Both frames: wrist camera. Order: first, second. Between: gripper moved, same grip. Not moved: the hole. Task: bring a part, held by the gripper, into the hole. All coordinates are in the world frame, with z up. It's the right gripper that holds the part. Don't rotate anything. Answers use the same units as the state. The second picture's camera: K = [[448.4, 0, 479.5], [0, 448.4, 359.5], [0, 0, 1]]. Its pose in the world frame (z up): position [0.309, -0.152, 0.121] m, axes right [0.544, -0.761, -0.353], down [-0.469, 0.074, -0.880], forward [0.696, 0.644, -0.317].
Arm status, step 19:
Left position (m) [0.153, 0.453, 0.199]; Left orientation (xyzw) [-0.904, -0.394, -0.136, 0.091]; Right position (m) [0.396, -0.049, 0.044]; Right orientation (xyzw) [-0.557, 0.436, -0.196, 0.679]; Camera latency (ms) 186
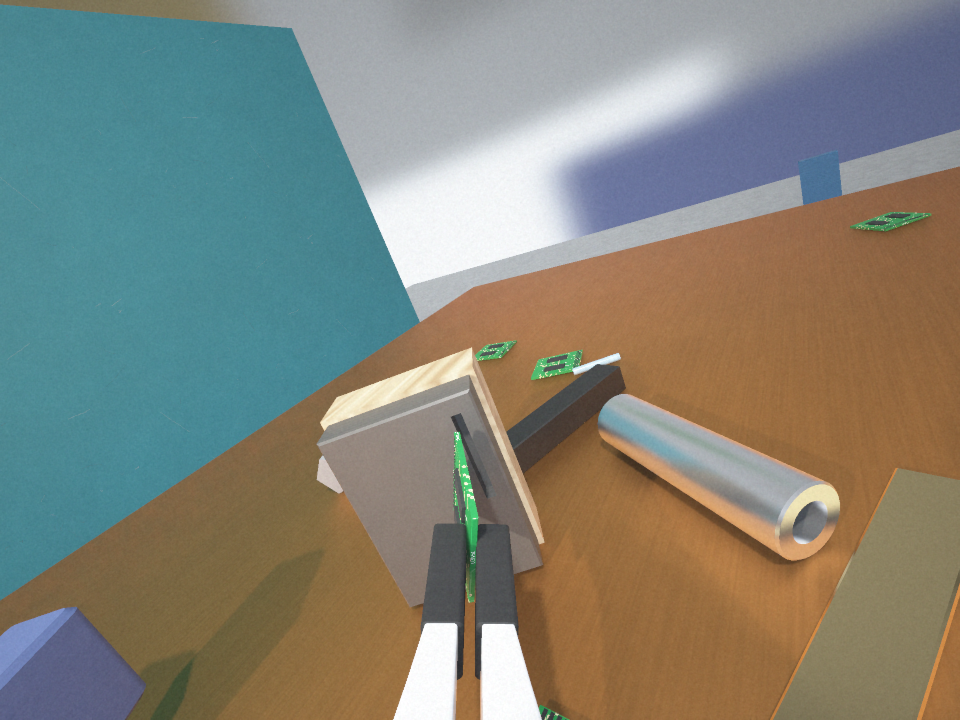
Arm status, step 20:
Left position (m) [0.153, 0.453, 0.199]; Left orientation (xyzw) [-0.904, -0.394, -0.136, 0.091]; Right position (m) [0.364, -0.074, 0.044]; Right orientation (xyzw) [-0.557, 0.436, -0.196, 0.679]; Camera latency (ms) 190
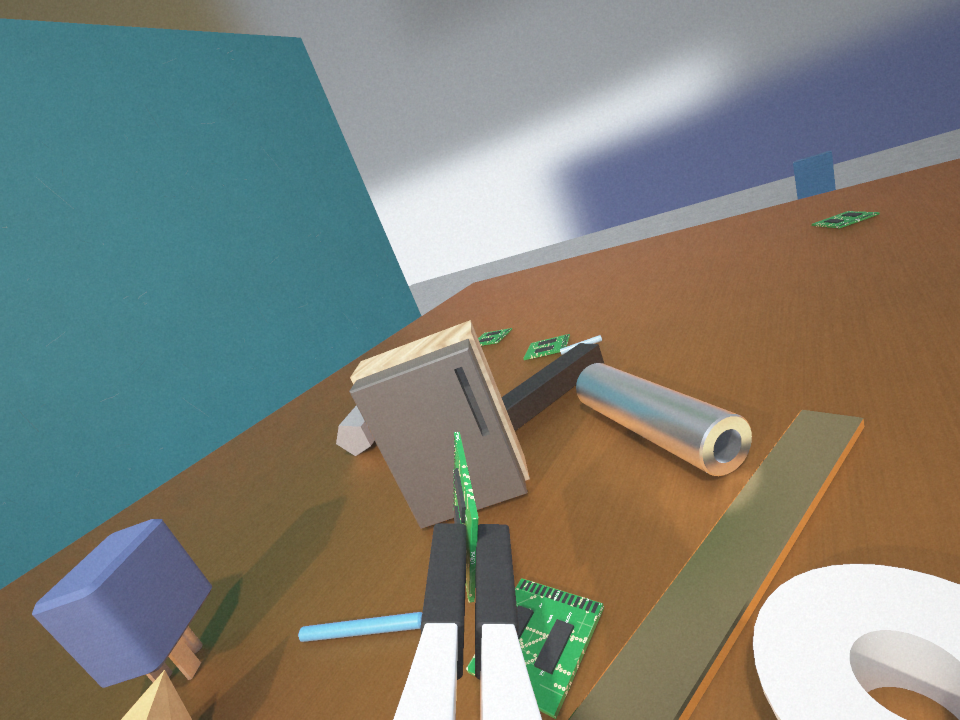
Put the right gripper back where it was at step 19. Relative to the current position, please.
[0.032, 0.025, 0.000]

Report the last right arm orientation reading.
[-0.557, 0.436, -0.196, 0.679]
